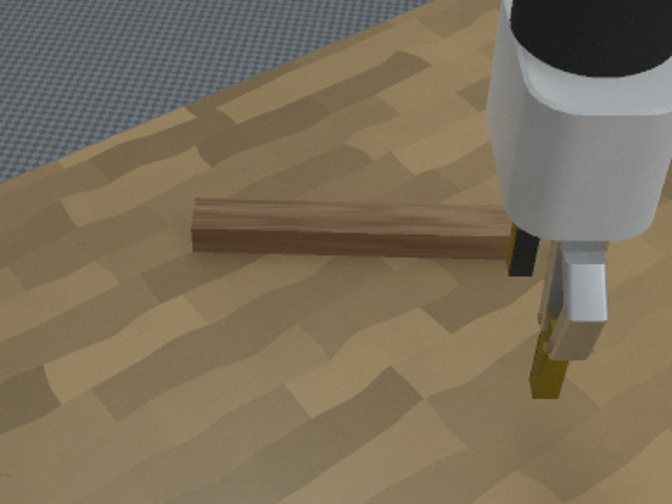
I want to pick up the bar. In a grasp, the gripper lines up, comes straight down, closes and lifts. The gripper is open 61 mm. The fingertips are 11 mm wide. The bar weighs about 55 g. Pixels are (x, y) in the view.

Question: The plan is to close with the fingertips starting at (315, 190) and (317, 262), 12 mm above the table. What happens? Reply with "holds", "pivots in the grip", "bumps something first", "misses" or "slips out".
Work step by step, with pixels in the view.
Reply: Way in: clear.
The fingers overlap it by 7 mm from their tips.
Width at the pads: 26 mm
Once gripped, the pads press on it head-on.
Weight: about 55 g
Center of mass: (350, 228), 20 mm horizontally from the middle of where it's gripped
The pads can hold that.
Answer: holds
